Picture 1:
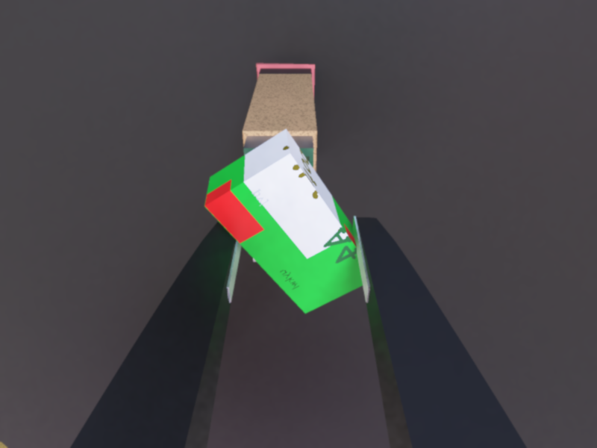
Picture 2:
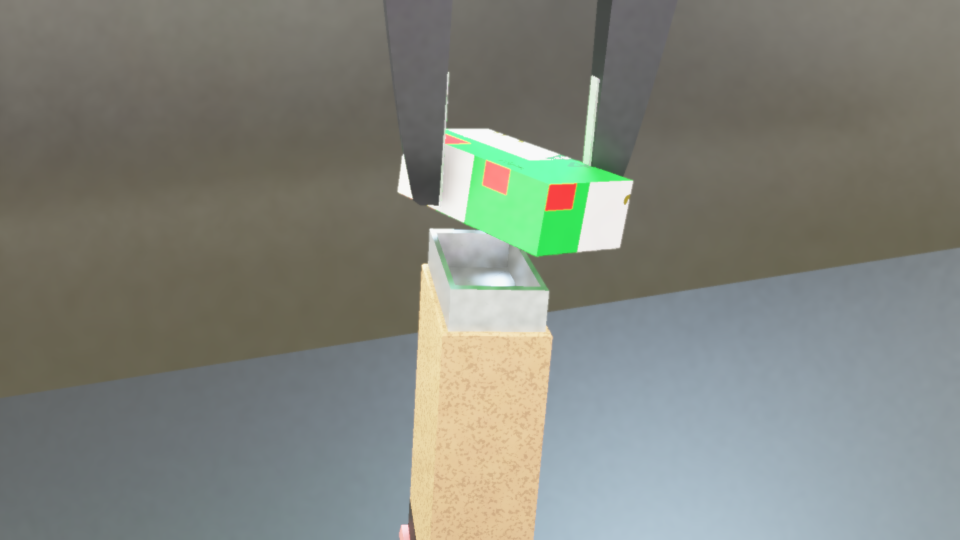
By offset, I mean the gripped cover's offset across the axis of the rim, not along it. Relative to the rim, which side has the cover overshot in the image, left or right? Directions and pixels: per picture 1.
Right

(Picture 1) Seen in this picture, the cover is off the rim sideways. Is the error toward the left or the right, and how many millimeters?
Toward the right, 5.5 mm

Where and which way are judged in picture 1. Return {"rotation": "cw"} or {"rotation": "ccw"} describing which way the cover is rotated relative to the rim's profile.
{"rotation": "ccw"}

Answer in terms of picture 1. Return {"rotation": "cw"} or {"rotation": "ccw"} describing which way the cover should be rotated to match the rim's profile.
{"rotation": "cw"}

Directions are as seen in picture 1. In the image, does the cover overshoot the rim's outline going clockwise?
No.

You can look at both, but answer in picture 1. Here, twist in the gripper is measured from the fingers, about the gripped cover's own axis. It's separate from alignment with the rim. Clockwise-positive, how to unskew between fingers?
+32°

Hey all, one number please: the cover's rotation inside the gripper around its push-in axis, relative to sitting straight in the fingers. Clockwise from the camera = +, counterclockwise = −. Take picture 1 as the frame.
-32°

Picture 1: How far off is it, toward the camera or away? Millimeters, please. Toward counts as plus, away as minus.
+5.3 mm

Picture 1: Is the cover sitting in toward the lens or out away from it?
in

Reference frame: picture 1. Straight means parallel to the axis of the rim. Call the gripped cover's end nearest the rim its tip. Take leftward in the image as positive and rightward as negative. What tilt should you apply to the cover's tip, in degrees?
-5°
